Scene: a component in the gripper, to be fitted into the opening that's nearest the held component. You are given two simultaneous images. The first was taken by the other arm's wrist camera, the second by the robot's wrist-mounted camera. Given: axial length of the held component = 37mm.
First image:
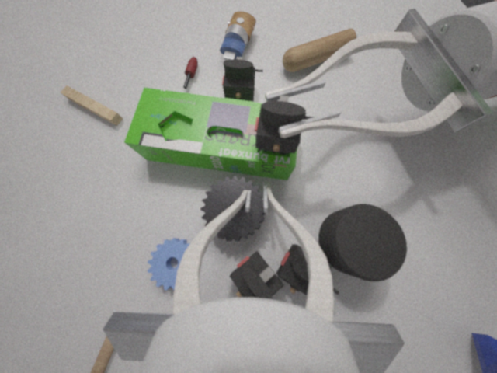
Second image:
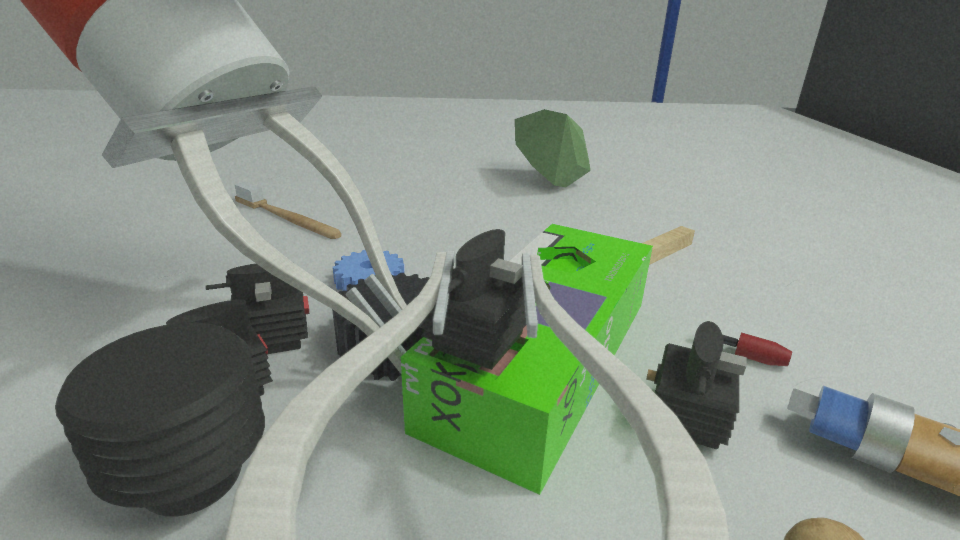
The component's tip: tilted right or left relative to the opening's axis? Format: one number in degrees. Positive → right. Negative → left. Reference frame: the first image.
0
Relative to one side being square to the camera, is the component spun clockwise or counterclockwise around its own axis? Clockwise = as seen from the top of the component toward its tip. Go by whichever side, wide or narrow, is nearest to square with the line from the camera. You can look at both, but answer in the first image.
Counterclockwise
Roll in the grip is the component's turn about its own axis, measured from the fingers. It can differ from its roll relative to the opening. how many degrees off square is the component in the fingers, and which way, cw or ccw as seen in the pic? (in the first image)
27° cw
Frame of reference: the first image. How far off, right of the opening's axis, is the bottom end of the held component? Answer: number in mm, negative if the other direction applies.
+0.6
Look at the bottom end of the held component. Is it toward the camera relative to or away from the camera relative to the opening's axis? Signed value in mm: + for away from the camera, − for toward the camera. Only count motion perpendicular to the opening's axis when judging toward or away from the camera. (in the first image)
-0.2
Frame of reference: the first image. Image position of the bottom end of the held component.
(276, 139)
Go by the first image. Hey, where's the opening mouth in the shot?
(275, 140)
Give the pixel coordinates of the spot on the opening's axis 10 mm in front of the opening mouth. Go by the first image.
(276, 133)
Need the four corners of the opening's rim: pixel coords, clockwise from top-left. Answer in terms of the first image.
(261, 124), (292, 128), (289, 157), (256, 152)
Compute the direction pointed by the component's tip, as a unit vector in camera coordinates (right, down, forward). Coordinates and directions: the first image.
[-0.02, 0.27, 0.96]
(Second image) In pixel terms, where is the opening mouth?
(479, 346)
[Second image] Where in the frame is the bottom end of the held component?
(478, 342)
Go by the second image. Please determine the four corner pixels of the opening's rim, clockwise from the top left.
(427, 354), (465, 318), (529, 339), (495, 380)
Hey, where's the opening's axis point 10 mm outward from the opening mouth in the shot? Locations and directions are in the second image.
(480, 322)
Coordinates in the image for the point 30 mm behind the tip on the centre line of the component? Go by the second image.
(481, 264)
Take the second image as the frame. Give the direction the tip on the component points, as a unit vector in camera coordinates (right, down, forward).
[-0.03, 0.88, 0.47]
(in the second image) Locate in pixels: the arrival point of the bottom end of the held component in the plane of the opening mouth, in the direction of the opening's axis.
(478, 347)
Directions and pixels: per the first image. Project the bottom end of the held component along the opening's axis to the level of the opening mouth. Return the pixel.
(275, 140)
